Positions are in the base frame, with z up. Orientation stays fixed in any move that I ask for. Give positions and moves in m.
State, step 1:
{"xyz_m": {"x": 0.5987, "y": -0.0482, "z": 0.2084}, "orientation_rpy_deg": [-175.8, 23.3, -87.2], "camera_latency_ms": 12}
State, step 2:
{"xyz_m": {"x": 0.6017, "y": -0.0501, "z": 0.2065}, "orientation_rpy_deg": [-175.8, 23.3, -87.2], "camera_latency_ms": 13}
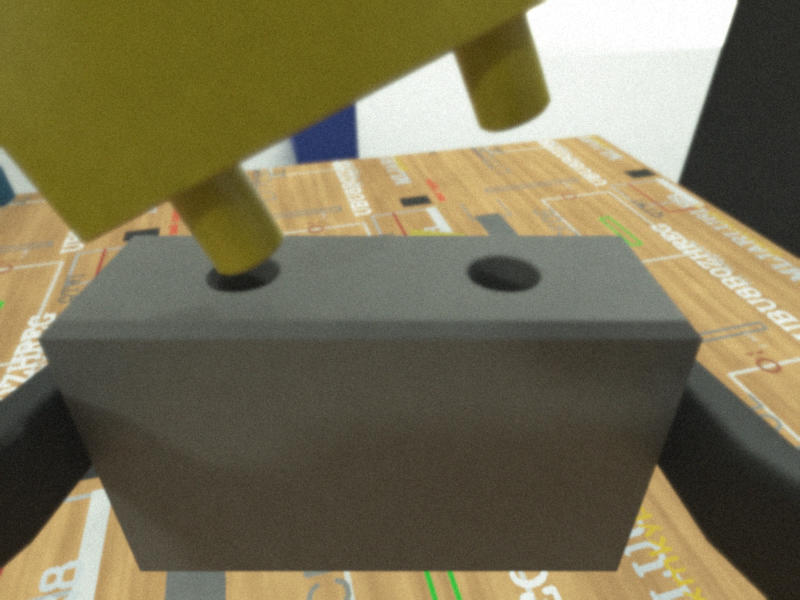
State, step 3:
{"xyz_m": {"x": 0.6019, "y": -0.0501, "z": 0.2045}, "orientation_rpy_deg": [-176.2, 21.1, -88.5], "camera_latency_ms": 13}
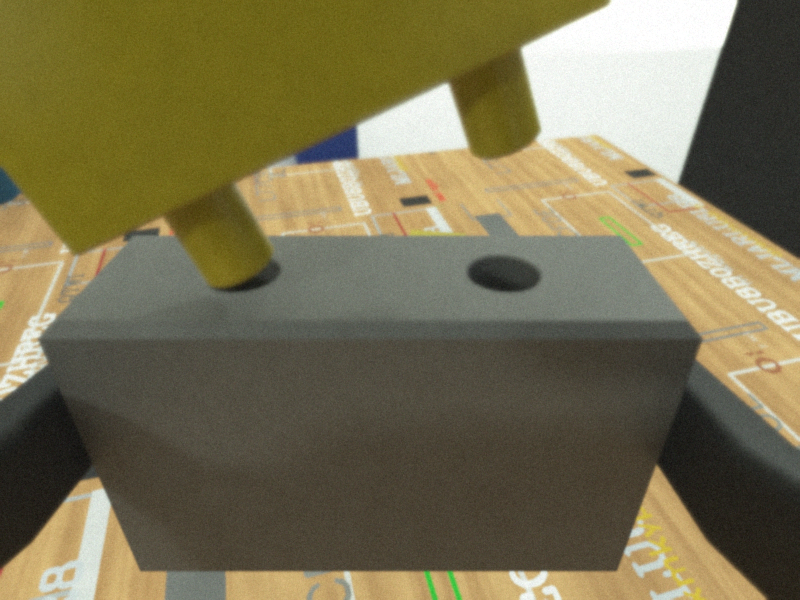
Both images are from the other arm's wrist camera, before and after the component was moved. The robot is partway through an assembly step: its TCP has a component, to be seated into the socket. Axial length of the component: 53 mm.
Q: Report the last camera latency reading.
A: 13 ms
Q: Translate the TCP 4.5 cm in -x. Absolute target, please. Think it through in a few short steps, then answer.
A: Now at {"x": 0.6019, "y": -0.0501, "z": 0.2045}
Move by {"x": -0.0450, "y": 0.0000, "z": 0.0000}
x: 0.6019 - 0.0450 = 0.5569
y: -0.0501 + 0.0000 = -0.0501
z: 0.2045 + 0.0000 = 0.2045
=> {"x": 0.5569, "y": -0.0501, "z": 0.2045}
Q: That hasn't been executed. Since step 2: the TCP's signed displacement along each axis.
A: {"x": 0.0002, "y": 0.0000, "z": -0.0020}
